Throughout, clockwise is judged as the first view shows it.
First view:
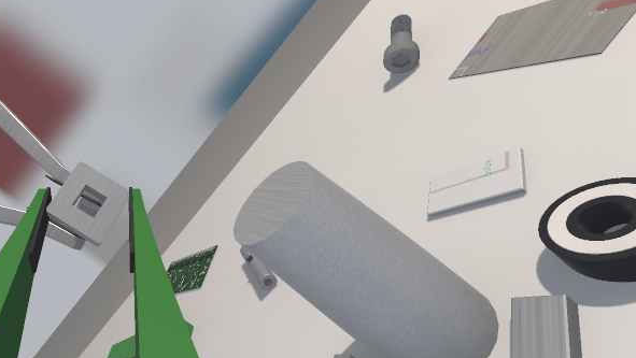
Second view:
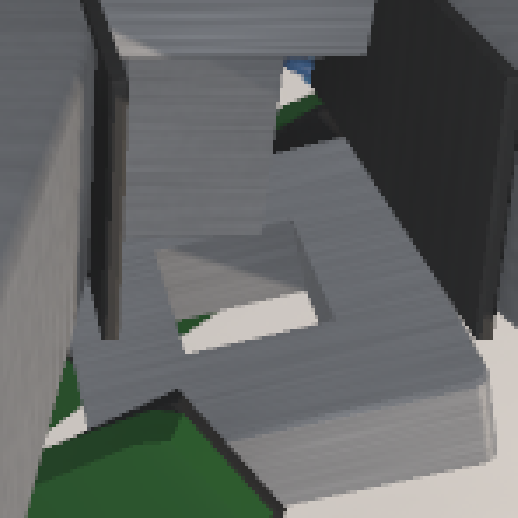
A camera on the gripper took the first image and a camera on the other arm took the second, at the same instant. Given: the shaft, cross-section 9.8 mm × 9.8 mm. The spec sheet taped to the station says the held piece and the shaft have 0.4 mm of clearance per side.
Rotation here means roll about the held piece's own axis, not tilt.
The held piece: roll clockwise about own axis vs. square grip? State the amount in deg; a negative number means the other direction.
+30
